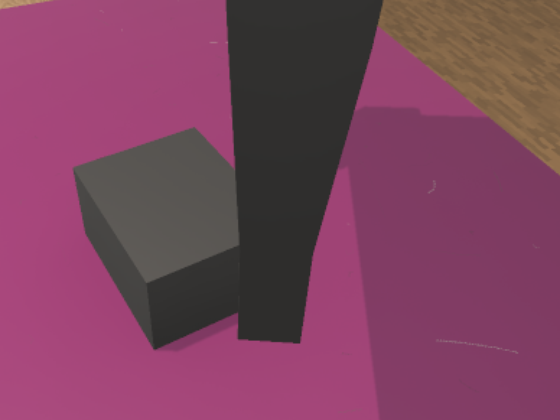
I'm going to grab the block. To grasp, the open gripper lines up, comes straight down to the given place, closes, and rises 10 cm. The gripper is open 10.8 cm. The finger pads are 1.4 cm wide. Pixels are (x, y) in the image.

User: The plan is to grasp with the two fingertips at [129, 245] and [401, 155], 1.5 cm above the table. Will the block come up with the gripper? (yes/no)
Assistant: no
